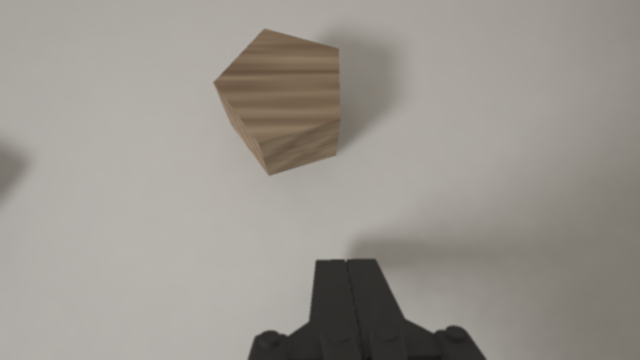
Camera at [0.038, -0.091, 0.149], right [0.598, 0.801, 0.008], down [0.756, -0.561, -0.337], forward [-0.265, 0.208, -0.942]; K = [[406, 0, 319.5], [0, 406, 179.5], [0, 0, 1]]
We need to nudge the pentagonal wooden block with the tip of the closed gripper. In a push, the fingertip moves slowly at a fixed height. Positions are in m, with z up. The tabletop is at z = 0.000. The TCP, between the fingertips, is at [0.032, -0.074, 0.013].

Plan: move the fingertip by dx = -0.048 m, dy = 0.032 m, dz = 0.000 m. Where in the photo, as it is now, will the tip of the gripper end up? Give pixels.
[335, 117]

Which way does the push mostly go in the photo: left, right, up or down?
up

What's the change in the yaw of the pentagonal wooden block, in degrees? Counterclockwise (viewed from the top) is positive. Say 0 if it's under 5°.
23
